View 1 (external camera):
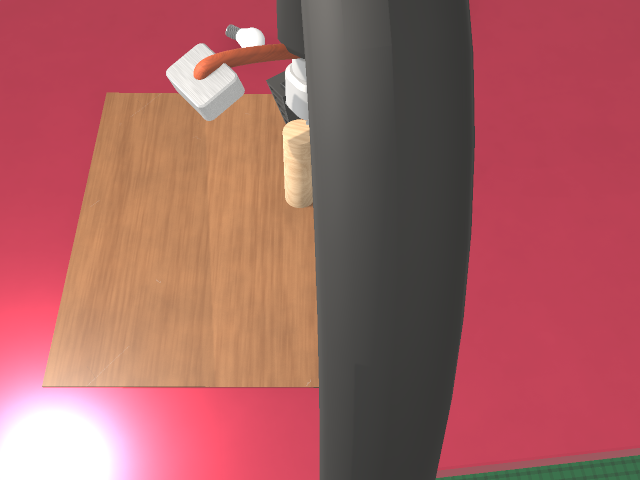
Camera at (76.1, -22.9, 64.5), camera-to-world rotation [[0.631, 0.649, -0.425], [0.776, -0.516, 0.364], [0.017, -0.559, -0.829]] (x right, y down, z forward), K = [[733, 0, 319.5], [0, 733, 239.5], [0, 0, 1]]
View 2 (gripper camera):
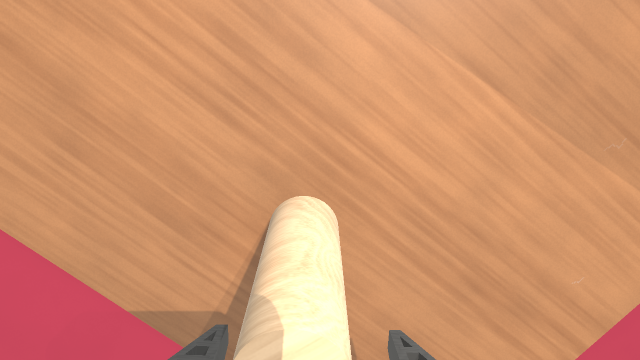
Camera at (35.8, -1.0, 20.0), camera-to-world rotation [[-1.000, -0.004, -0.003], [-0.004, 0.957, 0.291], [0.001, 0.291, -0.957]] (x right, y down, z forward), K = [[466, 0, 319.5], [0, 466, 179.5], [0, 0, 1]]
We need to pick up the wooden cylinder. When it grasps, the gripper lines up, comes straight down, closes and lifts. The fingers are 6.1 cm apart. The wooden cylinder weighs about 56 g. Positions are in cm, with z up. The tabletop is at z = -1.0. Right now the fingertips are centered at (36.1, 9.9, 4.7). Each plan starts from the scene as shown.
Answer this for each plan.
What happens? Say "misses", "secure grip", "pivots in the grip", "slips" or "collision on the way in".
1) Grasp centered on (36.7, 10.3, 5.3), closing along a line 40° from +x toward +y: collision on the way in
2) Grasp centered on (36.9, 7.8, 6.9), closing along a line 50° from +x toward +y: secure grip
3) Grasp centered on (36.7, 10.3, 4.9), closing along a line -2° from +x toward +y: slips
